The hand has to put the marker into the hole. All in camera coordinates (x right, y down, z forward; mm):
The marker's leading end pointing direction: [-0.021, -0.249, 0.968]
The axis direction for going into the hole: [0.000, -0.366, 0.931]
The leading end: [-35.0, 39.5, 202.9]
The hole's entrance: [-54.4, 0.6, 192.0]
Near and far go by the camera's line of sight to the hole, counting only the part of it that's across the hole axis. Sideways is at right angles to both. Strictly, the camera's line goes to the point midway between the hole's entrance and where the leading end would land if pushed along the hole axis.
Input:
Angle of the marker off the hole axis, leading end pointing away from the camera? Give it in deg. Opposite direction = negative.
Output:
+7
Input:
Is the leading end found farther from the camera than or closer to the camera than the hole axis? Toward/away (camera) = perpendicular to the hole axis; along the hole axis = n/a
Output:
Farther
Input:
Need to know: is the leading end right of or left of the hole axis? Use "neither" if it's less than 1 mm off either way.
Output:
Right
